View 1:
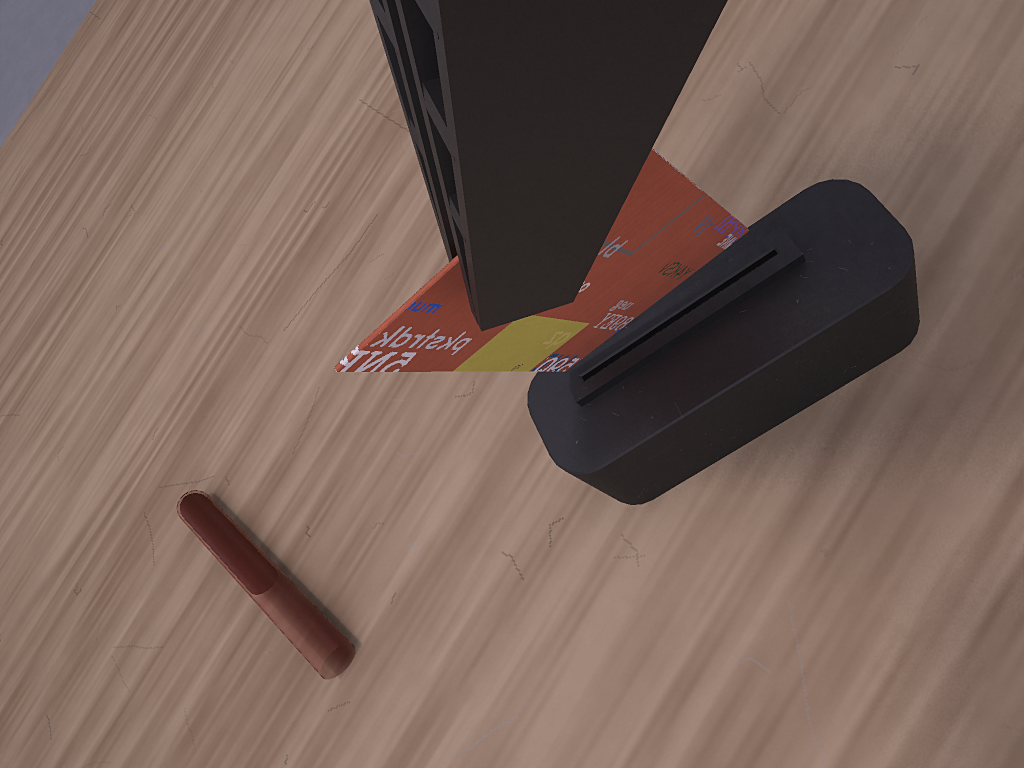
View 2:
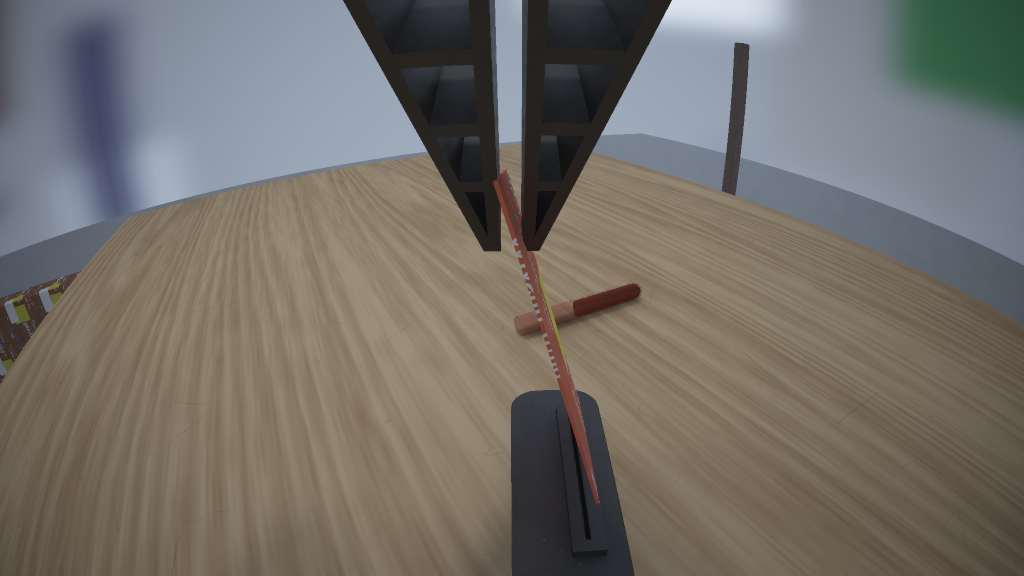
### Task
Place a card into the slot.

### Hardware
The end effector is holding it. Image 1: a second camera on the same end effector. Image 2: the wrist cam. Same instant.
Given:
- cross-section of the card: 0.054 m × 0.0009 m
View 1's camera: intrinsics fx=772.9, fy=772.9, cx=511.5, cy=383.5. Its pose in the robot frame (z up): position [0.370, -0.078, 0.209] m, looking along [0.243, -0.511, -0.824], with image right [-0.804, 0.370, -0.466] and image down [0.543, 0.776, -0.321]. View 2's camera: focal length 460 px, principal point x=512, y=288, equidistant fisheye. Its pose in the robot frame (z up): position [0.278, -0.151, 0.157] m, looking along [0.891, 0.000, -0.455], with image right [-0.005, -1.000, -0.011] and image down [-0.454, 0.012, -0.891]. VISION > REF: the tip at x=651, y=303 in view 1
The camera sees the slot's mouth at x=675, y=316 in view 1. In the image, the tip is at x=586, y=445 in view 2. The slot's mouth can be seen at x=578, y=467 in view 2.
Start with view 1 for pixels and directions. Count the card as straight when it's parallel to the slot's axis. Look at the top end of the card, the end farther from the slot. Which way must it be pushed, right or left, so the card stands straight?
Right
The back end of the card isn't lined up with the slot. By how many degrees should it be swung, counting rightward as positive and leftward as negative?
+2°
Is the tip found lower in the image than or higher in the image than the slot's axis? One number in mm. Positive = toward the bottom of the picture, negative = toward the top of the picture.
-0.9
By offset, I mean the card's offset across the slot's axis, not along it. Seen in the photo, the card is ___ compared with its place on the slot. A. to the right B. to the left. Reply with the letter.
B
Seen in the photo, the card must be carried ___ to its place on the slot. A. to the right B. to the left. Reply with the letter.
A
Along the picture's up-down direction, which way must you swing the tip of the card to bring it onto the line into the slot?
Downward
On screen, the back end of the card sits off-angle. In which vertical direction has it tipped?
Down
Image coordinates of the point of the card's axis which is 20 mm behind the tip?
x=622, y=296
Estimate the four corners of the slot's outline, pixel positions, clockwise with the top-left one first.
x=584, y=374, x=770, y=250, x=773, y=254, x=586, y=378
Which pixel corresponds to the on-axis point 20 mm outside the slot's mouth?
x=648, y=280
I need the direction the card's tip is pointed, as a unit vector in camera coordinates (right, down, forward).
[0.46, -0.02, 0.89]
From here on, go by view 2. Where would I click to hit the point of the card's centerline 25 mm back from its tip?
x=567, y=380
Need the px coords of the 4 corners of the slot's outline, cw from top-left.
x=568, y=413, x=572, y=413, x=591, y=535, x=586, y=536
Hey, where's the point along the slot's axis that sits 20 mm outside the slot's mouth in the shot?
x=584, y=423
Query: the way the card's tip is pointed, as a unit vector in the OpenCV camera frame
[0.30, 0.91, 0.28]
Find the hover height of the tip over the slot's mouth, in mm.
7.5
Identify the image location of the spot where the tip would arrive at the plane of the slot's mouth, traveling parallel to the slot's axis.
x=584, y=461
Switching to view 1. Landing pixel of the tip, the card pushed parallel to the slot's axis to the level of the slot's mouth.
x=661, y=316
